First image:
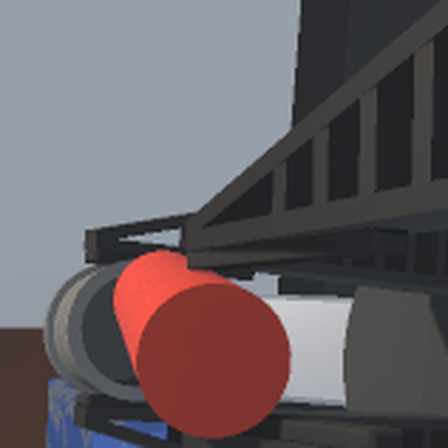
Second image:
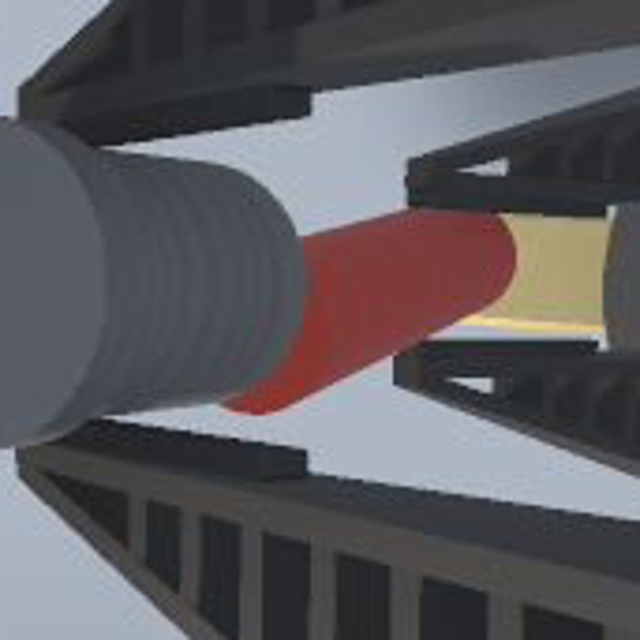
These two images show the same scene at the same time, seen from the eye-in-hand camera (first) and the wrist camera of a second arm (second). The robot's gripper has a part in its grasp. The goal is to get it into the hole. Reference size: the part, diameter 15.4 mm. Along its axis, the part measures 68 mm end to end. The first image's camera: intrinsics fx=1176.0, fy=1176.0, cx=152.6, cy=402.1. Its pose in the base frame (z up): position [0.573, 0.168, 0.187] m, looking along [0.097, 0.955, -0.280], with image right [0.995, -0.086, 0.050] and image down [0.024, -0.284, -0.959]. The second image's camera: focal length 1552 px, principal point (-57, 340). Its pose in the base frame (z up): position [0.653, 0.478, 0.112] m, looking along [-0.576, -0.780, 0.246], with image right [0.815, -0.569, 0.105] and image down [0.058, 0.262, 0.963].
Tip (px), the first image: (163, 300)
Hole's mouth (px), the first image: (137, 330)
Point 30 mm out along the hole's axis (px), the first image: (169, 329)
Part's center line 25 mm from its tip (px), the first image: (176, 317)
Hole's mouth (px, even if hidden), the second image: (194, 283)
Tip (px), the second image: (248, 334)
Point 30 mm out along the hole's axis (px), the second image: (333, 284)
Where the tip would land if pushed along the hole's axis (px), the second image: (222, 336)
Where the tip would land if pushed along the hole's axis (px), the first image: (157, 301)
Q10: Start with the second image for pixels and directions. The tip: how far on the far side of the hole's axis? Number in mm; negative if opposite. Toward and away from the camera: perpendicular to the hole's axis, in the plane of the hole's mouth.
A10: -2.8
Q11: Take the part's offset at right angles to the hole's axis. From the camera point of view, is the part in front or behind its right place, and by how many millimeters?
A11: In front, 2.8 mm
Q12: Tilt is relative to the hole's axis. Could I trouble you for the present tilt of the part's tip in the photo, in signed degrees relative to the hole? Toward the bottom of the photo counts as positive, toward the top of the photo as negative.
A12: +7.2°
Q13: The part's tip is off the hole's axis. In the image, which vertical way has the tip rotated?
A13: Down
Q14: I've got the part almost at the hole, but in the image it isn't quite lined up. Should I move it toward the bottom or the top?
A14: top
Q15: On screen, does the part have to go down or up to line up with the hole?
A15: Up
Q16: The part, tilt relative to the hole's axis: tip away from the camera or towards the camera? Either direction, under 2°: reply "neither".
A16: Towards
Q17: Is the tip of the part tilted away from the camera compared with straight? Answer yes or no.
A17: no
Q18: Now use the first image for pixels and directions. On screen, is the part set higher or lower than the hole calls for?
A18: higher
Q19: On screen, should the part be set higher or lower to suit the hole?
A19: lower
